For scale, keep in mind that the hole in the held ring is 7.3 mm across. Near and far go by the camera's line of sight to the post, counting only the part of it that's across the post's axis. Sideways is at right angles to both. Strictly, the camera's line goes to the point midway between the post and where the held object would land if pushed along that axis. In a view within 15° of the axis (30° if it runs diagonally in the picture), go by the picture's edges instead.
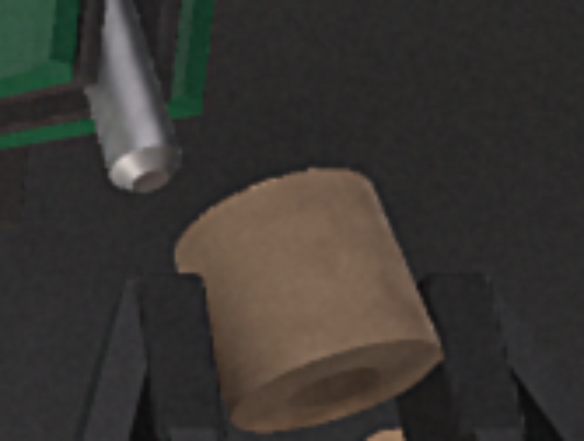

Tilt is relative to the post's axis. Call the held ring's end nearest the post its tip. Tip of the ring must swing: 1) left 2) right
2

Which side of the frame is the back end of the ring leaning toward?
Right

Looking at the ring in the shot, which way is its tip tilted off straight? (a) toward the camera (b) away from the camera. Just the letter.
a

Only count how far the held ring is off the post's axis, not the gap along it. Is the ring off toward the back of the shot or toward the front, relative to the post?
Toward the front

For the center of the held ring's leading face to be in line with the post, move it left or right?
Left

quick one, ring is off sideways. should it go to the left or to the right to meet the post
to the left
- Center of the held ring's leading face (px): (270, 223)
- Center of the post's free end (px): (150, 181)
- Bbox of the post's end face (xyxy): [131, 170, 169, 192]
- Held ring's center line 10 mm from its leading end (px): (311, 327)
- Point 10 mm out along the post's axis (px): (178, 274)

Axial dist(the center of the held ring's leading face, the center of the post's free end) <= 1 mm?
No
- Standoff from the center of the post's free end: 9.6 mm
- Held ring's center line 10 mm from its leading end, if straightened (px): (305, 326)
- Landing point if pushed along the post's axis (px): (239, 132)
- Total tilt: 4 deg
